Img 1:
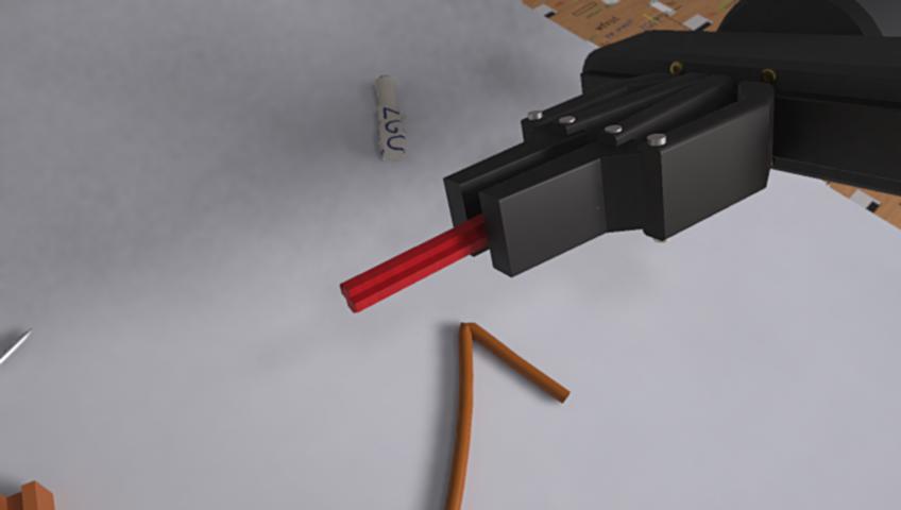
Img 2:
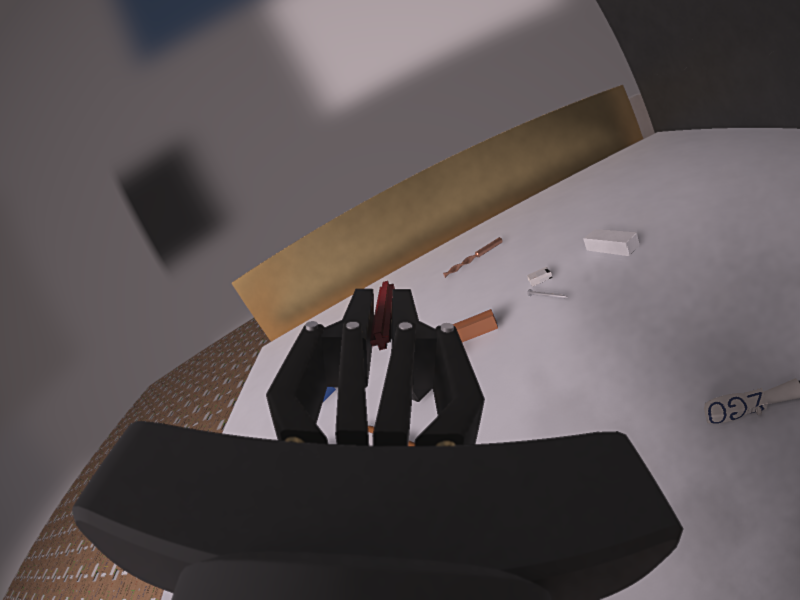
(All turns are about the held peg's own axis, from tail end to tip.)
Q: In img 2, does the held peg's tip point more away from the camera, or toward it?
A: away
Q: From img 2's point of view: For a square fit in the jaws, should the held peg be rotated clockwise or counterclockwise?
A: clockwise
